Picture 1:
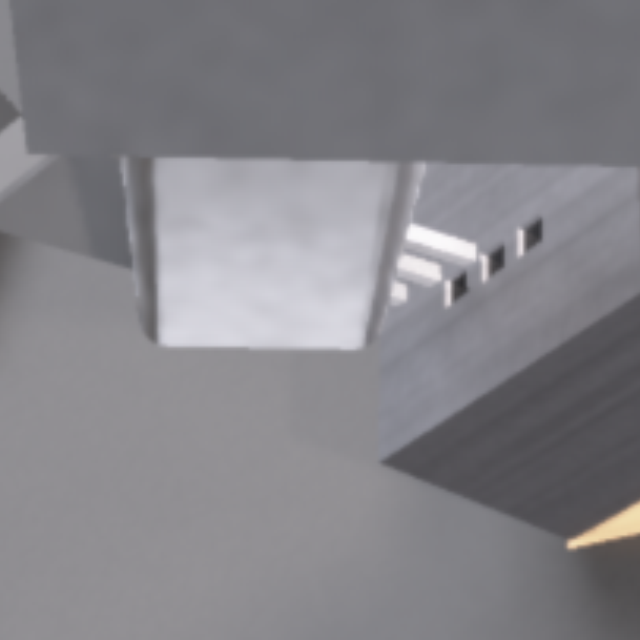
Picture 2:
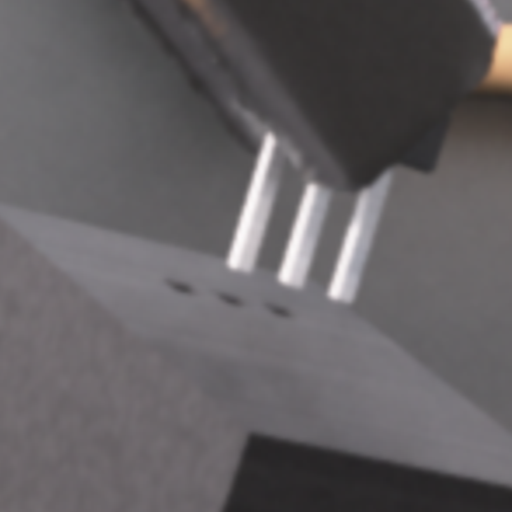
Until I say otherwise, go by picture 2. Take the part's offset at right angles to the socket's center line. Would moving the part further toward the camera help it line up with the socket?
Yes

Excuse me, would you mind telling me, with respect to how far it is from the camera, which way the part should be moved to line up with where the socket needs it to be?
Nearer the camera

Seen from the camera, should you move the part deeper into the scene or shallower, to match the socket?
Shallower

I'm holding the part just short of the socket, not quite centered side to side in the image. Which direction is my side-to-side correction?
Leftward.

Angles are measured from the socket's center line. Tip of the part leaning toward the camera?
Yes

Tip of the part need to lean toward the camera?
No

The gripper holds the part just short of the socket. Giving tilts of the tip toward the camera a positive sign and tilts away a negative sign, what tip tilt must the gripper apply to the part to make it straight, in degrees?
-6°
